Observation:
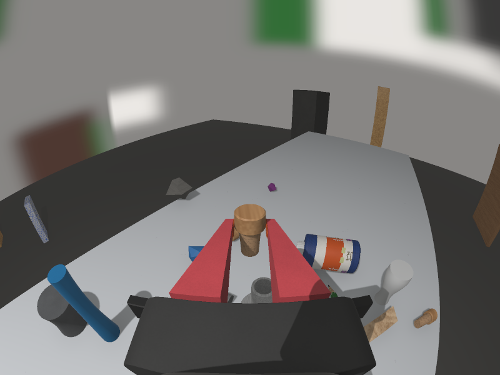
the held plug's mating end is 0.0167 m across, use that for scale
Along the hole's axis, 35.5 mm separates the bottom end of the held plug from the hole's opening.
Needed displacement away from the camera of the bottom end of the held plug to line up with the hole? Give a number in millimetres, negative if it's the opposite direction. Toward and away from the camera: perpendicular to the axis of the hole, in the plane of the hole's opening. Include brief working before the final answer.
Lower end at (249, 250), hole at (263, 286)
Gap along the axis ≈ 35.5 mm
Pushed straight in, it lands at (249, 276)
Its miss has a component of 9.7 px away from the camera
Scale that way ≈ 0.85 px/mm
Offset = 9.7 / 0.85 = 11.4 mm
Final answer: -11.4
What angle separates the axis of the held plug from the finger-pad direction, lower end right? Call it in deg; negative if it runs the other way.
0
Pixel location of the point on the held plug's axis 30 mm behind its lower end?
(249, 221)
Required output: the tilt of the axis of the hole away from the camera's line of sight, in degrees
35°
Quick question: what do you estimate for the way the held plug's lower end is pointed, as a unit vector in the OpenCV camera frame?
[0.00, 0.91, 0.42]
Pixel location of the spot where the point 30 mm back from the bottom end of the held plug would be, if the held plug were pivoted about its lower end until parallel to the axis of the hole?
(250, 222)
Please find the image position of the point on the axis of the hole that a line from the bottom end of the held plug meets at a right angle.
(265, 261)
